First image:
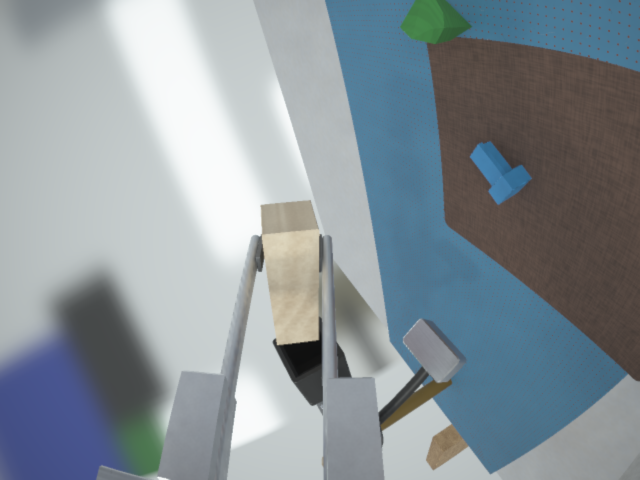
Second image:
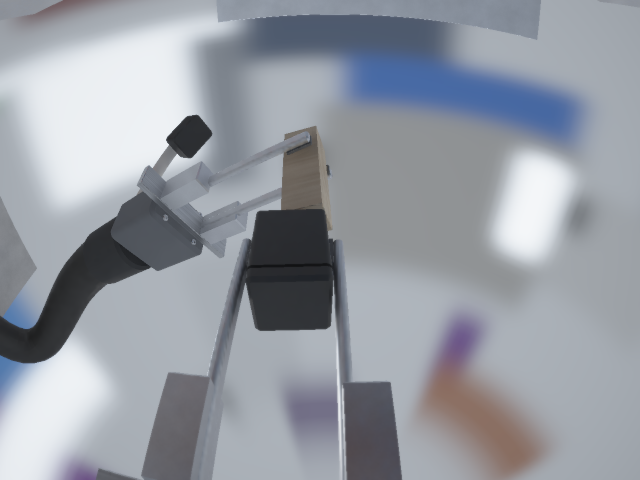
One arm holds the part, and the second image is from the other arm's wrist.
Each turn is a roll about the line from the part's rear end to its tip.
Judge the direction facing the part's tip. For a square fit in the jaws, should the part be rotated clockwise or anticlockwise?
Anticlockwise
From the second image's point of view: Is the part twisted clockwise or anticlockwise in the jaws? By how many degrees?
Clockwise, 9.7°
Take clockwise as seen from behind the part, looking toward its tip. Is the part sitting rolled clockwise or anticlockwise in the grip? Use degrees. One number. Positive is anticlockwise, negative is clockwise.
+9.7
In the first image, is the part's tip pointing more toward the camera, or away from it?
Away
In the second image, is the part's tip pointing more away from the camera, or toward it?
Toward
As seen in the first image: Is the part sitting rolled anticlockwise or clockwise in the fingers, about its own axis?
Anticlockwise
